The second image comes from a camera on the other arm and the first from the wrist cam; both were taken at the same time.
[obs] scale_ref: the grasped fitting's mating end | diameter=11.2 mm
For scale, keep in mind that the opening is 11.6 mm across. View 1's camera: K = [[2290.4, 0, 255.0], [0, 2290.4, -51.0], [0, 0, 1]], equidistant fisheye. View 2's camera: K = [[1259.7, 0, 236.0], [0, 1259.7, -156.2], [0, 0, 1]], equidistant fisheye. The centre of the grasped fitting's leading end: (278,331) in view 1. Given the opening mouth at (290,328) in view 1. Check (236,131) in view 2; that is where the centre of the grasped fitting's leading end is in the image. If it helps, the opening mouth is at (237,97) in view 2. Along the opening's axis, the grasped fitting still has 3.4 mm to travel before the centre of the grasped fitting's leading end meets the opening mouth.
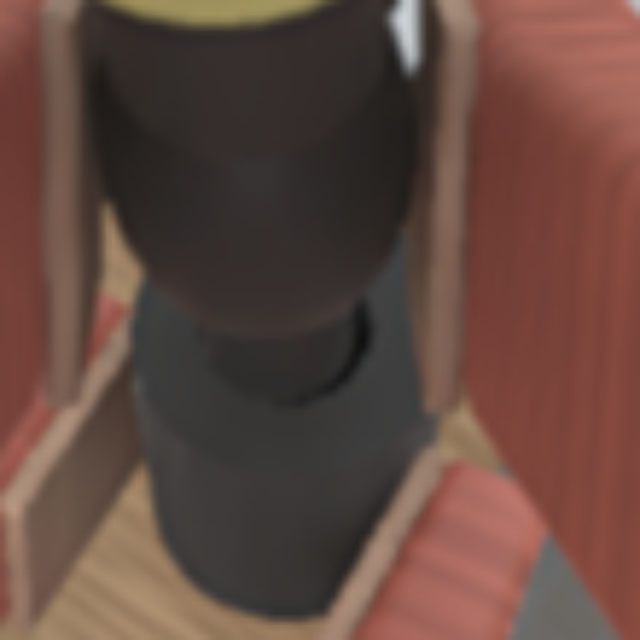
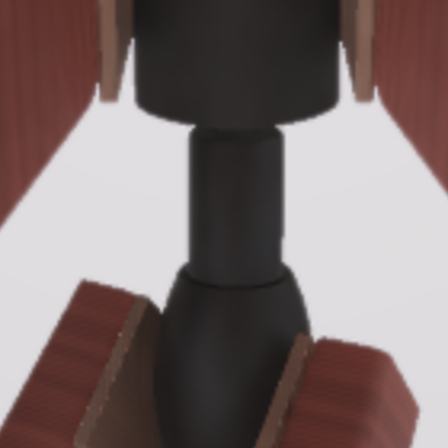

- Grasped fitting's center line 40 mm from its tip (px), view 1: (250,80)
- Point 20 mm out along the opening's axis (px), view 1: (291,195)
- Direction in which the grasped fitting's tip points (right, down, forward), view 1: [0.05, 0.50, 0.86]
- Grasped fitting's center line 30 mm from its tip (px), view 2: (234,371)
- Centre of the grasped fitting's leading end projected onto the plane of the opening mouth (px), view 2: (236,102)
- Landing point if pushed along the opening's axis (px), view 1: (278,351)
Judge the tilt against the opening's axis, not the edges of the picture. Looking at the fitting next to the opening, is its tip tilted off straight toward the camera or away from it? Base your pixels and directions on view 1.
Its tip is tilted off away from the camera.
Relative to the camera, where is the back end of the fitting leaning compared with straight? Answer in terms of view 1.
Toward the camera
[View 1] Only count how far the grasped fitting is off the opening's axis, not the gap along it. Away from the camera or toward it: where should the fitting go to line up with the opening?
Away from it
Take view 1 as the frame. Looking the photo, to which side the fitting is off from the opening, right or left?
Left
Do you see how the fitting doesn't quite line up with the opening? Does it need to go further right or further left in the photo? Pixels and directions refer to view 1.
It needs to go further right.
